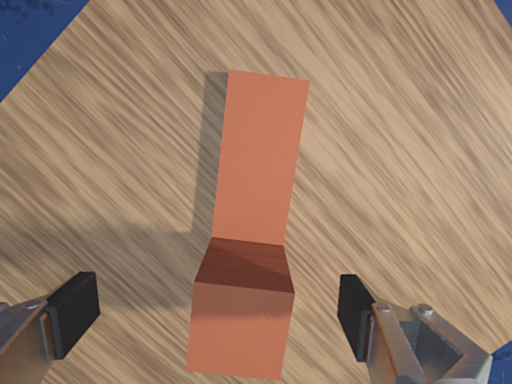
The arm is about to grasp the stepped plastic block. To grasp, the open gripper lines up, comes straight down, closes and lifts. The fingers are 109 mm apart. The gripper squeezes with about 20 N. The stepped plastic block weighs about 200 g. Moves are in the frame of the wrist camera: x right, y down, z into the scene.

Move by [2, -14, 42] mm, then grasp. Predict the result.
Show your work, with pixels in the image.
Open fingertips: [140, 245] and [322, 247]
Their height above the table: 30 mm
Way in: clear.
The fingers overlap it by 39 mm from their tips.
Width at the pads: 48 mm
Once gripped, the pads press on it head-on.
Weight: about 200 g
Center of mass: [245, 259], 5 mm horizontally from the middle of where it's gripped
The pads can hold that.
Answer: It's held firmly, and lifts cleanly.

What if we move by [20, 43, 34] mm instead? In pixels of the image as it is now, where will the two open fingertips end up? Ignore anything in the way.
[166, 348] and [356, 350]

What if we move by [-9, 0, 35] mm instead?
[115, 272] and [304, 274]

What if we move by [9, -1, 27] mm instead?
[141, 273] and [340, 275]

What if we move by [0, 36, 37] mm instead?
[133, 333] and [320, 334]
